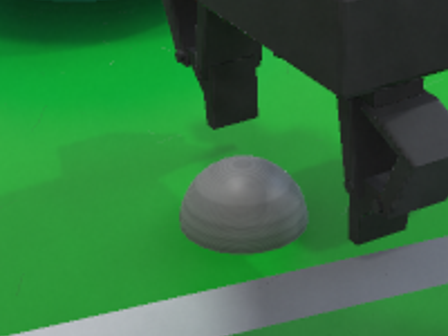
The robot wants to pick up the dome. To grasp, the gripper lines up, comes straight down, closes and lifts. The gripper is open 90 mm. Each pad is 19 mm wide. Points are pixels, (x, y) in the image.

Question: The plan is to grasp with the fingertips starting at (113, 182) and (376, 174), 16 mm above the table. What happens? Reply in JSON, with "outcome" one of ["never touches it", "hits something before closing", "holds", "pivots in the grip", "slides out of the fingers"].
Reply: {"outcome": "slides out of the fingers"}
